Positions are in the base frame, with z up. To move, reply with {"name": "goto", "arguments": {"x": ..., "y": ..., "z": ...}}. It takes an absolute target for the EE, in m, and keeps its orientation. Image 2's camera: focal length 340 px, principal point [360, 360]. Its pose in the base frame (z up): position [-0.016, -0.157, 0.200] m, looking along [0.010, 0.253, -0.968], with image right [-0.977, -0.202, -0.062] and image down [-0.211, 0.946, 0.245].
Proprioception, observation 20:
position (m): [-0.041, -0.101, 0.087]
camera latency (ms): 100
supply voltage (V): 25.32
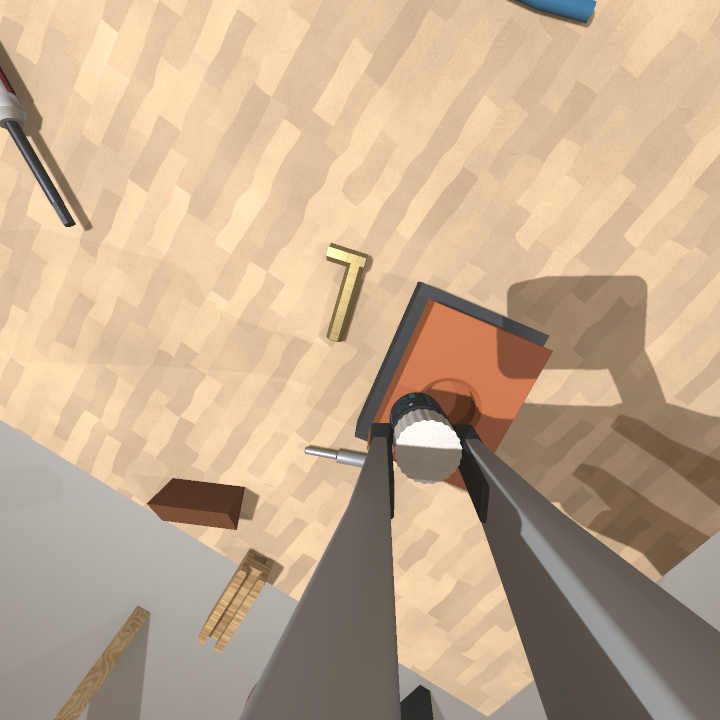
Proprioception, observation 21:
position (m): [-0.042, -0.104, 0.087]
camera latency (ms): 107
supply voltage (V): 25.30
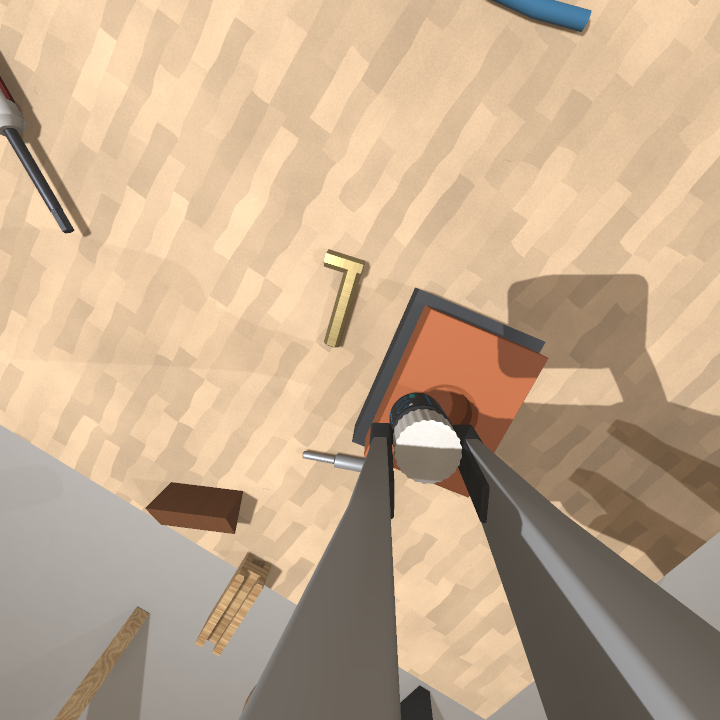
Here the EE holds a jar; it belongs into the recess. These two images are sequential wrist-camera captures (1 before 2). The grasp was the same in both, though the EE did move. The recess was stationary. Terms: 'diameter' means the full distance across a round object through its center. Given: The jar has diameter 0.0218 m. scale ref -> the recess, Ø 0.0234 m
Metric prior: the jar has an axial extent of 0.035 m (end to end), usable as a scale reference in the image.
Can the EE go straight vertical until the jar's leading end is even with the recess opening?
{"name": "goto", "arguments": {"x": -0.042, "y": -0.104, "z": 0.086}}
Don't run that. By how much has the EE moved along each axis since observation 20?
[-0.001, -0.003, 0.000]
